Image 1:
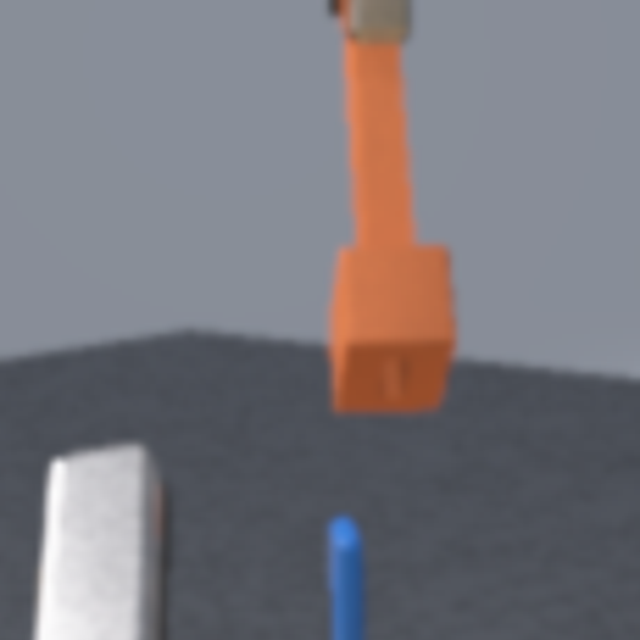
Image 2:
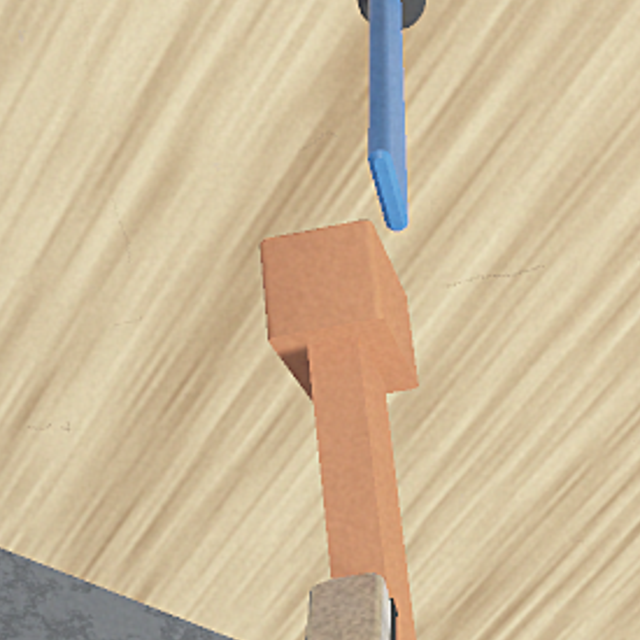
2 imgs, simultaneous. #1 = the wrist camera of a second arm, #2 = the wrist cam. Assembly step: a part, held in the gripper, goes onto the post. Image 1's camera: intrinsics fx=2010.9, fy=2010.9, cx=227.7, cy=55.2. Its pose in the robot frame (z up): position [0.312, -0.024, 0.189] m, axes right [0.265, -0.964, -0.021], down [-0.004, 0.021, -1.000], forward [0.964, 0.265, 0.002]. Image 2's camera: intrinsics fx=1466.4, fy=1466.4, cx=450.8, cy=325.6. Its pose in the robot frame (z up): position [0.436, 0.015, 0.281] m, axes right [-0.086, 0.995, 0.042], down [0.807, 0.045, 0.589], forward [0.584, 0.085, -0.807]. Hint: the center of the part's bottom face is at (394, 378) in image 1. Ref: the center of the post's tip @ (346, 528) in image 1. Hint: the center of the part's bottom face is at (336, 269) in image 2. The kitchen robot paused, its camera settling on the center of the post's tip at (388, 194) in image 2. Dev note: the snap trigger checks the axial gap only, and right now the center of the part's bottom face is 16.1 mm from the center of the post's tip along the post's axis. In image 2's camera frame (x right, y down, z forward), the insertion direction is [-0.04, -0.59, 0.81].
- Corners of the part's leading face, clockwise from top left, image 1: (345, 343), (458, 342), (438, 411), (334, 412)
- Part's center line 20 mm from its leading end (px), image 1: (382, 208)
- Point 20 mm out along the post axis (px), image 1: (342, 340)
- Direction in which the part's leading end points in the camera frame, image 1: [0.02, 0.86, -0.51]
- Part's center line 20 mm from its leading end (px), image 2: (357, 451)
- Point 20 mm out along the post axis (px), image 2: (390, 295)
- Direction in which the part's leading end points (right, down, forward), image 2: [-0.13, -0.91, 0.40]
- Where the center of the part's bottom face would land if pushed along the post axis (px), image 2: (339, 189)
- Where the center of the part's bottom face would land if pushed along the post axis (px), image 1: (397, 531)
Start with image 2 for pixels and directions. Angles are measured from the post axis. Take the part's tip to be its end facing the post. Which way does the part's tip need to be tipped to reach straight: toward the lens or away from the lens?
Away from the lens, by 30°.
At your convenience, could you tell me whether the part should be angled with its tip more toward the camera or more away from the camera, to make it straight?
Away
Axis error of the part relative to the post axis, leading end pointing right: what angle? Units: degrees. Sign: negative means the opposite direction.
-7
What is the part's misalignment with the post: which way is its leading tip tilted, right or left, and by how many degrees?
Left, 7 degrees
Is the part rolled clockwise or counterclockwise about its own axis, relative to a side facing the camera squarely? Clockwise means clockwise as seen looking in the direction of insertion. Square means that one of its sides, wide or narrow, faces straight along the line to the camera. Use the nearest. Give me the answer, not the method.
Counterclockwise
